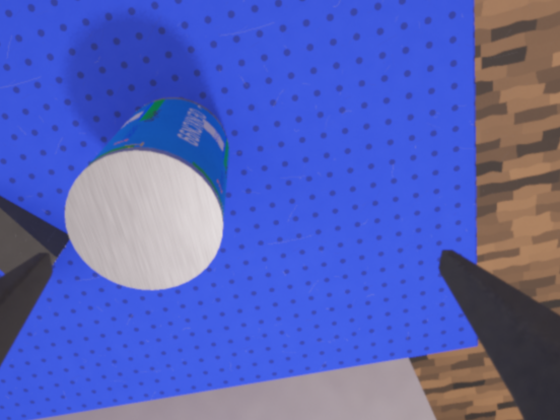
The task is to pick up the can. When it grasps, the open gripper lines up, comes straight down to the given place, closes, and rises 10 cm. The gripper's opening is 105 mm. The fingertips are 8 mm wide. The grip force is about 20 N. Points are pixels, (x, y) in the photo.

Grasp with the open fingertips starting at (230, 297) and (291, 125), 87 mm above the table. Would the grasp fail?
Yes
